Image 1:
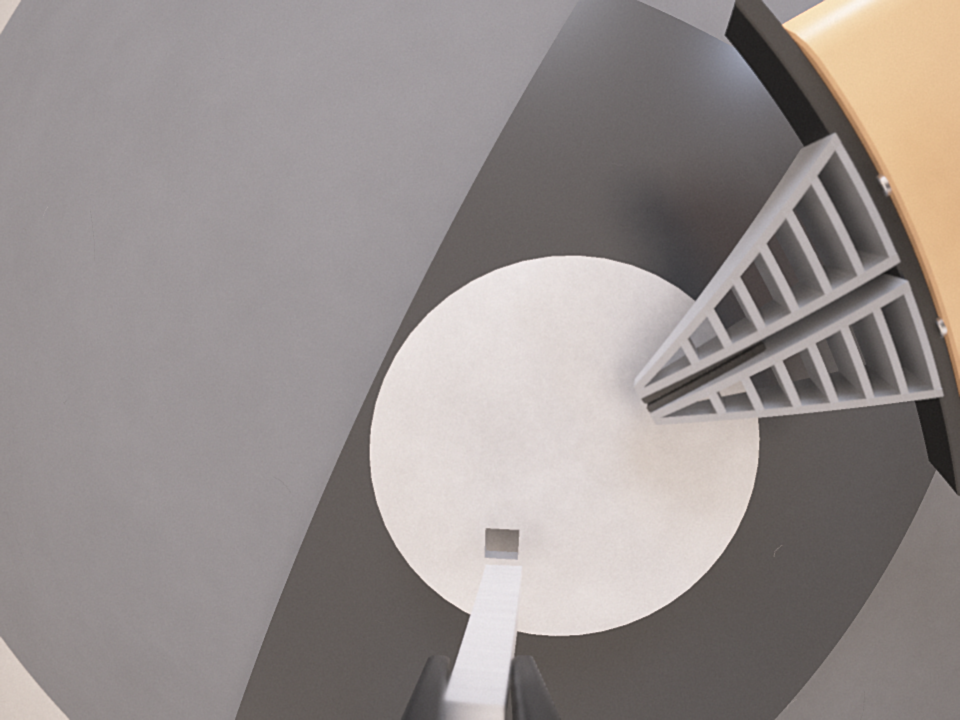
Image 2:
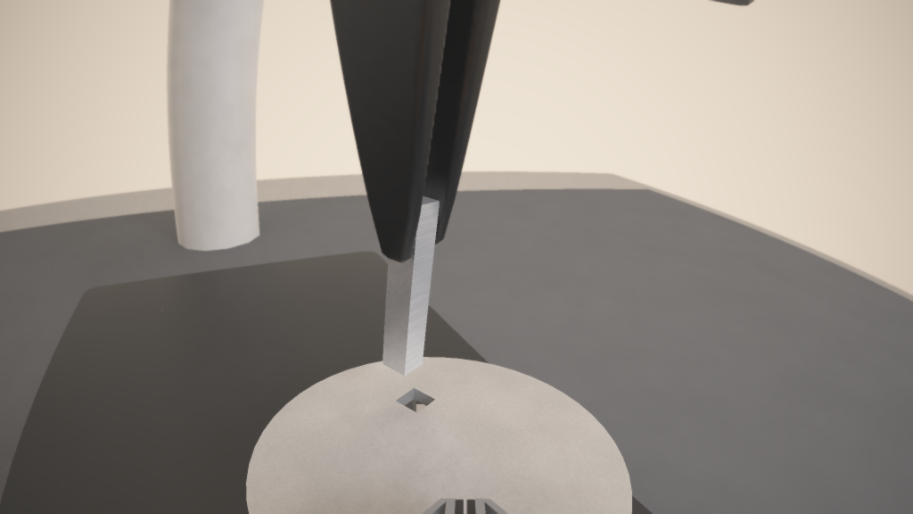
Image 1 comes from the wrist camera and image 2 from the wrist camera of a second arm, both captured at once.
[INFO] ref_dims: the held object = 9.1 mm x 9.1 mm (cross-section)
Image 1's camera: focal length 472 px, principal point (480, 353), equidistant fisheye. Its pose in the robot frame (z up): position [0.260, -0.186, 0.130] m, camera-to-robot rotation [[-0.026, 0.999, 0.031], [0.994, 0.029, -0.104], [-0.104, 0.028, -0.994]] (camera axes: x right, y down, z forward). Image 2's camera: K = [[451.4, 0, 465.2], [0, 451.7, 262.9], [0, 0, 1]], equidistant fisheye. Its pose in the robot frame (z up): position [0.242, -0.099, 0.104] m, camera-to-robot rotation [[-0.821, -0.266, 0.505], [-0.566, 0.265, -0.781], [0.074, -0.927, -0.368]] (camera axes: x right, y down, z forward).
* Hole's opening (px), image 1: (501, 544)
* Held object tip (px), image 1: (503, 581)
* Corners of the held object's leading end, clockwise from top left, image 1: (486, 564), (521, 566), (520, 596), (485, 595)
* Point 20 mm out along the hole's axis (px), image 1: (496, 577)
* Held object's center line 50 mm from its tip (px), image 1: (477, 706)
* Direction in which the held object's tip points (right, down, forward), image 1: [0.13, 0.02, 0.99]
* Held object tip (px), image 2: (402, 364)
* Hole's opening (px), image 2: (415, 400)
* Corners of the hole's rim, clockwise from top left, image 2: (395, 400), (413, 387), (435, 399), (417, 413)
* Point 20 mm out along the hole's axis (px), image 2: (416, 350)
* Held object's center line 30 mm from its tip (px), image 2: (409, 279)
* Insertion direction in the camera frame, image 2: [-0.07, 0.93, 0.37]
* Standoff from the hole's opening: 14 mm
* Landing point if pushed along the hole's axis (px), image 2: (402, 396)
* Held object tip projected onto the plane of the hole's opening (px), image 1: (506, 558)

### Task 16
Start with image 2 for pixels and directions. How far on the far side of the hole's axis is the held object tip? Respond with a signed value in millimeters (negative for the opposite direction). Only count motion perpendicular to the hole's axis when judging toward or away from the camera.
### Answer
2

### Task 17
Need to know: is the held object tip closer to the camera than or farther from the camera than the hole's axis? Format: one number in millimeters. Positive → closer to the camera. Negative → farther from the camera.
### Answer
-2

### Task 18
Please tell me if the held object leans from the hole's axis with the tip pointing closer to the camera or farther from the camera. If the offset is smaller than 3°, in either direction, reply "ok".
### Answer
ok

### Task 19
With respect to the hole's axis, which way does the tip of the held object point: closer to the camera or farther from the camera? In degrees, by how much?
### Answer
Farther, 0.7°
